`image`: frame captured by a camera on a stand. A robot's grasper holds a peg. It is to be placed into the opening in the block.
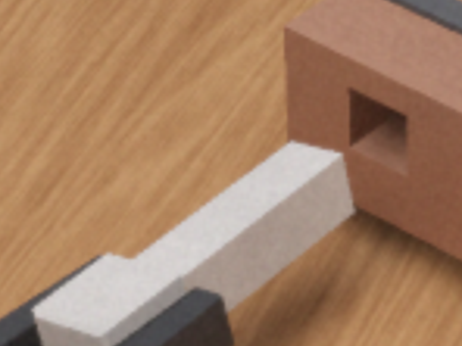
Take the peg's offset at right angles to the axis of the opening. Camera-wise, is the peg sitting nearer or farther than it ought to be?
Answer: farther
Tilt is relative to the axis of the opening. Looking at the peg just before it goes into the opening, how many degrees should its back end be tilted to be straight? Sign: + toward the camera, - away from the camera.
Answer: -2°
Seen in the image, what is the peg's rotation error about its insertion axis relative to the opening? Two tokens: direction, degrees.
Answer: anticlockwise 12
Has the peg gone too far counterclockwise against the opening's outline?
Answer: Yes
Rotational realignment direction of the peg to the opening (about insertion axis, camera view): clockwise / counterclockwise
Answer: clockwise
